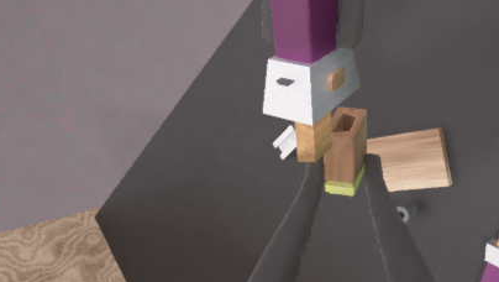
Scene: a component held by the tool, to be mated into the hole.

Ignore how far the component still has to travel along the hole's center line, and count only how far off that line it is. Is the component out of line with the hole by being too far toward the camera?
Yes
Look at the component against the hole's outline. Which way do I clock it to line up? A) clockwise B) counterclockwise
B
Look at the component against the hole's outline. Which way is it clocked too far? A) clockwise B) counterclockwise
A
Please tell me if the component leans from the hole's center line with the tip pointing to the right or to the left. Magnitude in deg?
0°
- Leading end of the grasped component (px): [317, 153]
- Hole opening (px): [345, 121]
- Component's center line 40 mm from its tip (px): [308, 8]
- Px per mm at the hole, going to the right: 3.0
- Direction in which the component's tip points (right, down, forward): [0.03, 0.86, 0.51]
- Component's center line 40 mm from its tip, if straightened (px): [308, 8]
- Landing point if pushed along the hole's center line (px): [318, 170]
